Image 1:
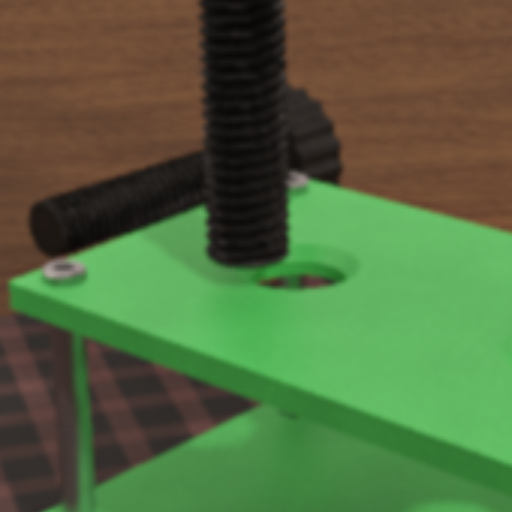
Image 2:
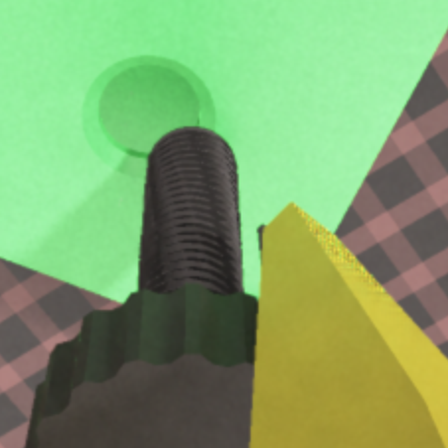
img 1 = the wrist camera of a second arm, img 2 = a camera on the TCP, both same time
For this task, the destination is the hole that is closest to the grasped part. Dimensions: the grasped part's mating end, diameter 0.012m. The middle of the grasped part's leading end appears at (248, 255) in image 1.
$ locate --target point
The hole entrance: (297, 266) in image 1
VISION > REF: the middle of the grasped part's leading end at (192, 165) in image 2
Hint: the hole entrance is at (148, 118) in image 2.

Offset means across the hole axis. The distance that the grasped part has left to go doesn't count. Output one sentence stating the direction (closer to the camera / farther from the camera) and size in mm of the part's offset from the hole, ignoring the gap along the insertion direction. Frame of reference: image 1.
The part is 3.7 mm closer to the camera.
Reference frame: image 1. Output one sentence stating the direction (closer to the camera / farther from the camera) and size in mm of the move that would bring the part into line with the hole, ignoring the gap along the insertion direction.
Move it 3.7 mm farther from the camera.
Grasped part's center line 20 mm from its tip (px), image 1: (244, 115)
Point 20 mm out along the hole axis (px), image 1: (295, 129)
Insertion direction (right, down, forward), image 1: [0.05, 0.94, 0.34]
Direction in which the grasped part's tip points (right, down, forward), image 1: [0.05, 0.94, 0.33]
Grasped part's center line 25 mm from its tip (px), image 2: (190, 261)
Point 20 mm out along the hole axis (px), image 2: (144, 186)
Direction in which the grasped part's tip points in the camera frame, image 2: [0.01, -0.42, 0.91]
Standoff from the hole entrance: 3.3 mm
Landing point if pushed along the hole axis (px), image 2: (191, 154)
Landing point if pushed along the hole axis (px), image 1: (248, 277)
